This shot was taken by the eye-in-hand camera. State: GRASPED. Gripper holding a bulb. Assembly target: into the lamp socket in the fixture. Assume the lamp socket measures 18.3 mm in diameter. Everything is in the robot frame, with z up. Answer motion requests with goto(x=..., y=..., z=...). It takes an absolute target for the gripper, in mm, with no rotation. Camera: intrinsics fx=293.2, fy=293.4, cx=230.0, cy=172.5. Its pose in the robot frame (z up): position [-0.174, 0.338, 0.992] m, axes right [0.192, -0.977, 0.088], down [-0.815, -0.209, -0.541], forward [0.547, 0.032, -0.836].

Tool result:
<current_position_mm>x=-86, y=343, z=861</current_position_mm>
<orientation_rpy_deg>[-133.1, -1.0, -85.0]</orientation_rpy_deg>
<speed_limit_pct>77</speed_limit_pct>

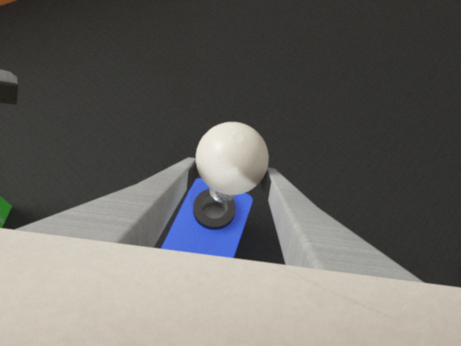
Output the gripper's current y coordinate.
343

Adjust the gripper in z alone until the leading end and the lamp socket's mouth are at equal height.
goto(x=-86, y=343, z=828)
